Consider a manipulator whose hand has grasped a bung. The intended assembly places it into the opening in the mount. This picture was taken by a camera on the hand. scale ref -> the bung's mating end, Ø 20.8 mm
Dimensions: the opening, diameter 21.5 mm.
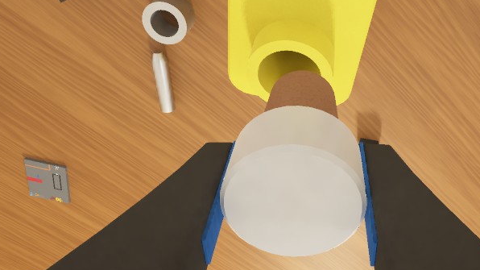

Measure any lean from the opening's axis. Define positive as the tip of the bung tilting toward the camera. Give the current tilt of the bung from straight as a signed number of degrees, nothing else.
-15
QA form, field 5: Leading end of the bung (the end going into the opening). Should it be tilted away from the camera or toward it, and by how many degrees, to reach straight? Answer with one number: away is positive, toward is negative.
-15°
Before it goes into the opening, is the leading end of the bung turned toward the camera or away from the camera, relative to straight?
away
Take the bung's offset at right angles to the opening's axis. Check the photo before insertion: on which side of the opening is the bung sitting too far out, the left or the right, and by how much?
The right, 5 mm
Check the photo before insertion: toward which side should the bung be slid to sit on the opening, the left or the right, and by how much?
The left, 5 mm
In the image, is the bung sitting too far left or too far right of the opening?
Right
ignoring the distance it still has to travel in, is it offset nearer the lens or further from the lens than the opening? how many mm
nearer the lens, 7 mm
